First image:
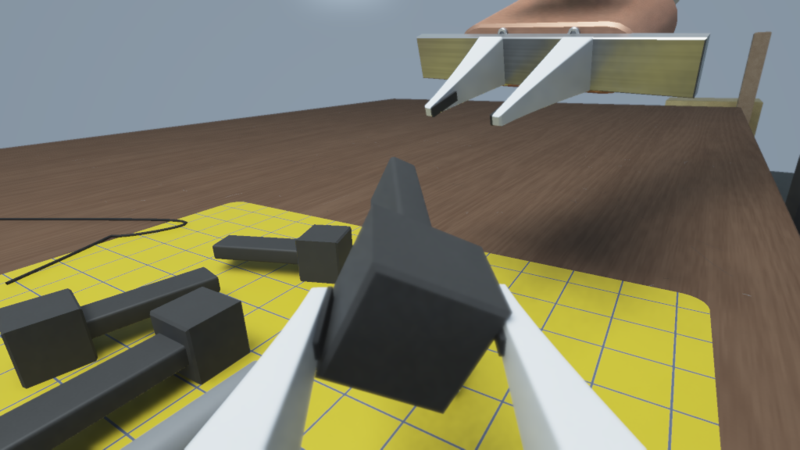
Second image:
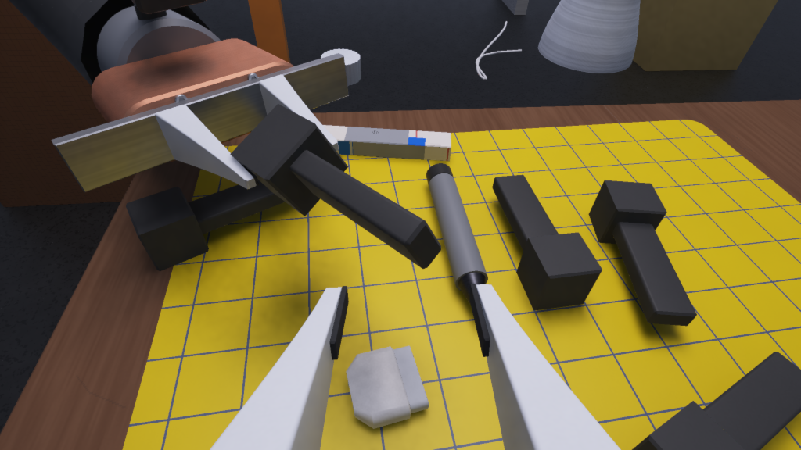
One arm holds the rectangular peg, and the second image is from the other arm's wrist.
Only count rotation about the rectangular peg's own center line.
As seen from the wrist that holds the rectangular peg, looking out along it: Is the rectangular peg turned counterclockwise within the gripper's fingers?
No
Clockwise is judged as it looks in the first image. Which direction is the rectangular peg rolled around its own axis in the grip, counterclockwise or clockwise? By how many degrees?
Clockwise, 26°
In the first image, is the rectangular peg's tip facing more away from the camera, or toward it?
Away
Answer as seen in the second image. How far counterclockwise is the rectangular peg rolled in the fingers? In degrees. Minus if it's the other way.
+26
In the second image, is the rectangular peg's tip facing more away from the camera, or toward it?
Toward
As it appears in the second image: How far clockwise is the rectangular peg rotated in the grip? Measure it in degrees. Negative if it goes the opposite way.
-26
